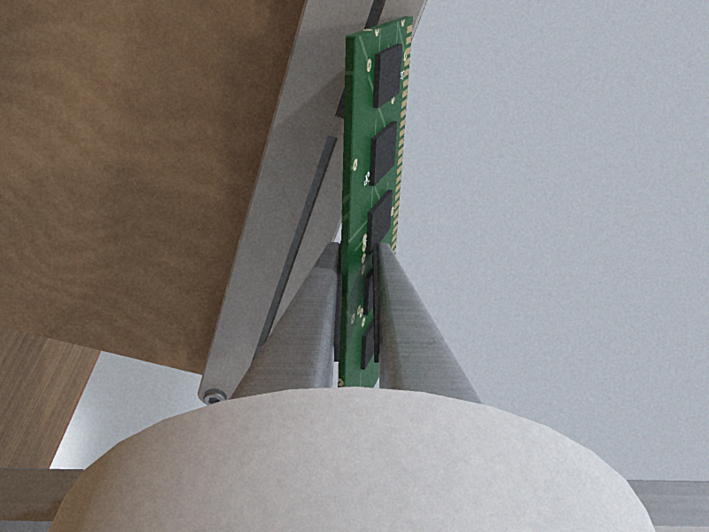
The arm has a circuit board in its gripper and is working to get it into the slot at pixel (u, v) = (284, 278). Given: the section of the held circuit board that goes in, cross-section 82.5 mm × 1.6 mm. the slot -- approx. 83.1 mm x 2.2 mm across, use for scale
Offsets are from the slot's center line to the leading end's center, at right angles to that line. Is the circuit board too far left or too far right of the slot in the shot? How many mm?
Right, 26 mm
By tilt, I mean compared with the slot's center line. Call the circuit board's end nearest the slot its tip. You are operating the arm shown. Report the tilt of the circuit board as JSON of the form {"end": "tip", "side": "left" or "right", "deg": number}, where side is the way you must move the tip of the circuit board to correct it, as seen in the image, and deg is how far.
{"end": "tip", "side": "left", "deg": 20}
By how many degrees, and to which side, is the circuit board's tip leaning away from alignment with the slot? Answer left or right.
20 degrees, right
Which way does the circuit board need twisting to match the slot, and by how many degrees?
Clockwise, 18°
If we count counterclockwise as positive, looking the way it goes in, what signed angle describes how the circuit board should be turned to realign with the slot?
-18°
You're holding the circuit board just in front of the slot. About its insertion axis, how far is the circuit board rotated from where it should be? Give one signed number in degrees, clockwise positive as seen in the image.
-18°
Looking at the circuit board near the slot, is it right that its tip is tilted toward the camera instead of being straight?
No
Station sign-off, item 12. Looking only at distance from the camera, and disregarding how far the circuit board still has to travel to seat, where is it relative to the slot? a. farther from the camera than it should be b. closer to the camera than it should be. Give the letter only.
b
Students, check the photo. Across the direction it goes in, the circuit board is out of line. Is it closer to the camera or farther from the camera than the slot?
Closer
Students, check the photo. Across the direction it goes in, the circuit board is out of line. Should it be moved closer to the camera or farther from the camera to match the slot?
Farther
